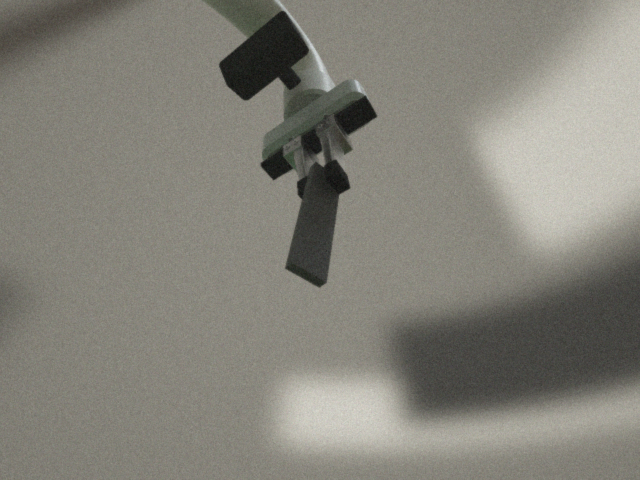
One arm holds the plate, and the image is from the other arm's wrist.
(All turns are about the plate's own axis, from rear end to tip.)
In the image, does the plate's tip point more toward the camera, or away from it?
toward

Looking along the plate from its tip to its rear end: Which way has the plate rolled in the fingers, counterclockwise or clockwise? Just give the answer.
counterclockwise

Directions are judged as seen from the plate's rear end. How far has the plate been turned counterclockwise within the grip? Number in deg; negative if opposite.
-20

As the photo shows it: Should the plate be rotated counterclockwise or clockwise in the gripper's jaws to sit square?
clockwise

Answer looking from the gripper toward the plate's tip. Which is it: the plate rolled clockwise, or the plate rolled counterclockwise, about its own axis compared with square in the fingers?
clockwise
